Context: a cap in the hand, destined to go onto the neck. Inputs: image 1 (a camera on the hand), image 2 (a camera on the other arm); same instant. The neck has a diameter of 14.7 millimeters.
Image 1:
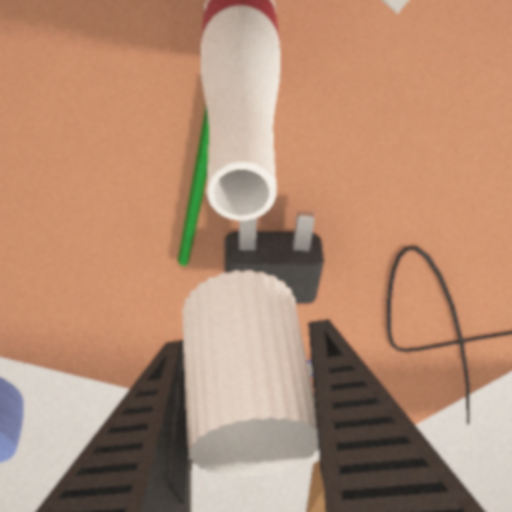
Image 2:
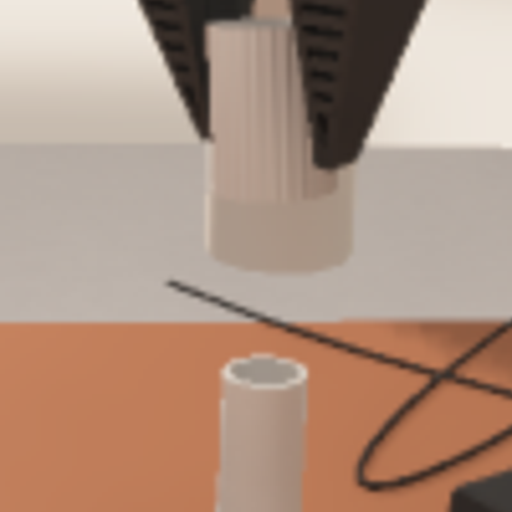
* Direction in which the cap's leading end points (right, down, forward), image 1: [-0.10, -0.84, 0.54]
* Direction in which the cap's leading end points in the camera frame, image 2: [0.03, 0.98, 0.17]
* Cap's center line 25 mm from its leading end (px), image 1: x=254, y=435
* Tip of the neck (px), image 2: x=265, y=371
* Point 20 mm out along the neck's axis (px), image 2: x=270, y=259
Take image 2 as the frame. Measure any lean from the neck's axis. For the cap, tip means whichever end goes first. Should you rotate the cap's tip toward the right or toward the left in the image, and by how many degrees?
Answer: Toward the left, 4°
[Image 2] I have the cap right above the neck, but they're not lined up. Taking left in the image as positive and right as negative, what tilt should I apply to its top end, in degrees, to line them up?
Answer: -4°
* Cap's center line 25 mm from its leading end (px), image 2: x=271, y=38
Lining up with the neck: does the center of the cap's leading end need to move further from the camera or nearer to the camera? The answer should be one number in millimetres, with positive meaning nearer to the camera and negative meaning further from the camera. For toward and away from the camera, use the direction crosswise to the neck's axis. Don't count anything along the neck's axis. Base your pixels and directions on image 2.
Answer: -0.6
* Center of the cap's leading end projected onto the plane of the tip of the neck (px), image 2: x=267, y=372
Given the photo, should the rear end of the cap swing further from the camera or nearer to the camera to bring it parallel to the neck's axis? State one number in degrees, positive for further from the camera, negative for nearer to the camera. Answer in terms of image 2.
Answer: -4
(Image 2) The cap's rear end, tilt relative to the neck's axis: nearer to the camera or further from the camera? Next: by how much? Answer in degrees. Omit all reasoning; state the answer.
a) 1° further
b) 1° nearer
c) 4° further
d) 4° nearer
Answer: c
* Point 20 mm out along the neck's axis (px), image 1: x=242, y=262
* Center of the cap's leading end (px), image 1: x=238, y=311
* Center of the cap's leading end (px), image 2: x=275, y=190
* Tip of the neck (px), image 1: x=241, y=193
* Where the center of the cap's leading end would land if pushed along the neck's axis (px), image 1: x=238, y=193
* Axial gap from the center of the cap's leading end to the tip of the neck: 32.2 mm
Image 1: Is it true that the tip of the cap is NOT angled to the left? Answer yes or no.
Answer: no
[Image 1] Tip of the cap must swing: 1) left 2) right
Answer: 2
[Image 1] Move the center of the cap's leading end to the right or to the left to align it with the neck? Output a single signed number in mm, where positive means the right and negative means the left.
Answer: 0.7
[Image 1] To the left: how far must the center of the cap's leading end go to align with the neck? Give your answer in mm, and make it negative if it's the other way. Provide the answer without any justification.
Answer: -0.7
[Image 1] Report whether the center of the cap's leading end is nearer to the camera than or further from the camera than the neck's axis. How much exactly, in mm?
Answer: Nearer, 0.1 mm
